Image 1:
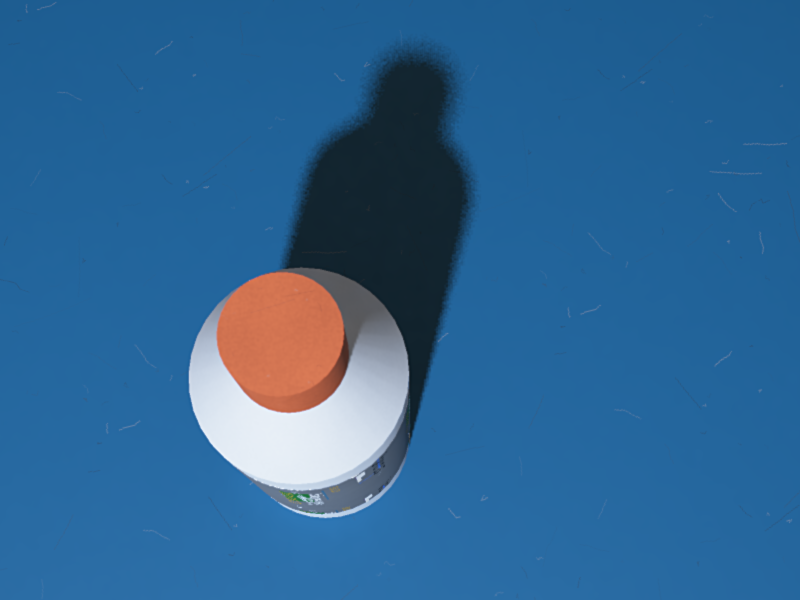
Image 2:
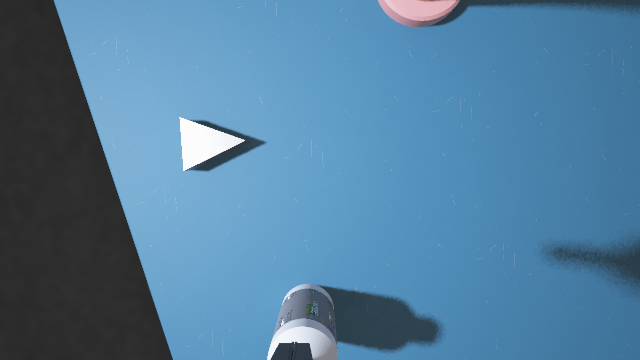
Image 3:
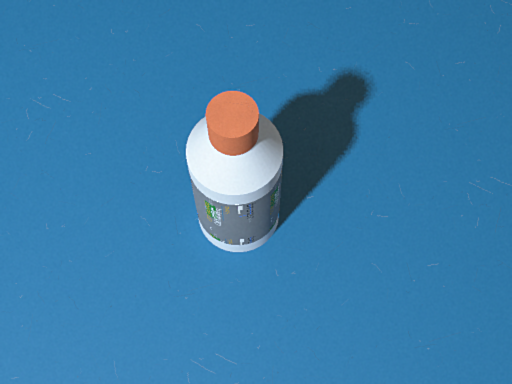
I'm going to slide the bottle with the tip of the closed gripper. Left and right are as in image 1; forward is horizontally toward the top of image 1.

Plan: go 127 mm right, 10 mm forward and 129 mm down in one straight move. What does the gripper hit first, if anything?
Nothing
